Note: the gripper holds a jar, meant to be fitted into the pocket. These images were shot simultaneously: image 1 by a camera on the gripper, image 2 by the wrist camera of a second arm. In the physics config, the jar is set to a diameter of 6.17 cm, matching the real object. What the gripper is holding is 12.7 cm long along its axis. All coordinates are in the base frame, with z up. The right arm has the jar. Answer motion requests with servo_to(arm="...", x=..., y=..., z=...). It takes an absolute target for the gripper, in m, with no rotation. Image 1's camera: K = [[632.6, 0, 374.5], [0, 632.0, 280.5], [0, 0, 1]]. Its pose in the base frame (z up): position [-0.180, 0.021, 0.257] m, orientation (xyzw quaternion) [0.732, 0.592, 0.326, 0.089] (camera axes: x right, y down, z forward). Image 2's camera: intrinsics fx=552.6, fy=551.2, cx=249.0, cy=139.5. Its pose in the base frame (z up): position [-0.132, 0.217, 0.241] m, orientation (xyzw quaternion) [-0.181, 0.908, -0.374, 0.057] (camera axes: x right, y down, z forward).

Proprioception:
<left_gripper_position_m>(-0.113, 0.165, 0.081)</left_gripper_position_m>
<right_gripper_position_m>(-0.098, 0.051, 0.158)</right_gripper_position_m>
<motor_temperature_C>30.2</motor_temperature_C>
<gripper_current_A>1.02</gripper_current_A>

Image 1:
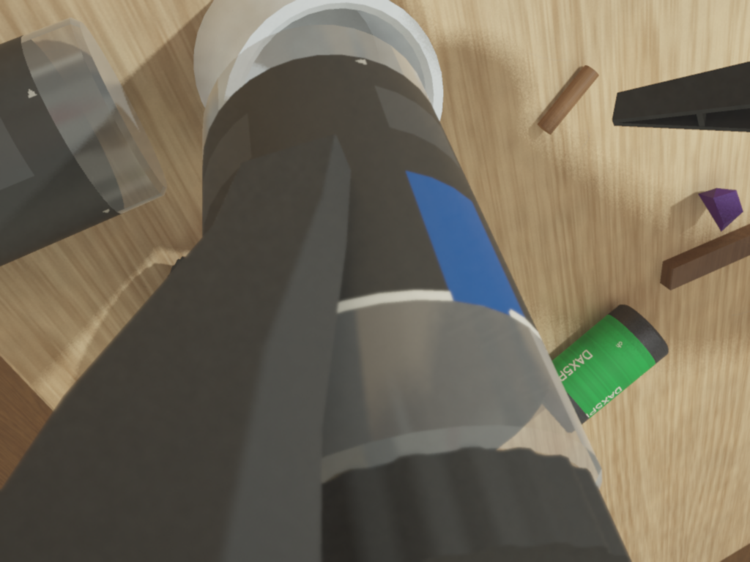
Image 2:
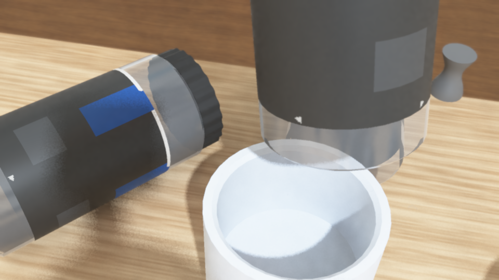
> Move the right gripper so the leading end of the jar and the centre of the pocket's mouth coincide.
servo_to(arm="right", x=-0.088, y=0.067, z=0.125)
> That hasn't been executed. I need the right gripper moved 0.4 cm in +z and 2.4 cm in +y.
servo_to(arm="right", x=-0.098, y=0.075, z=0.162)
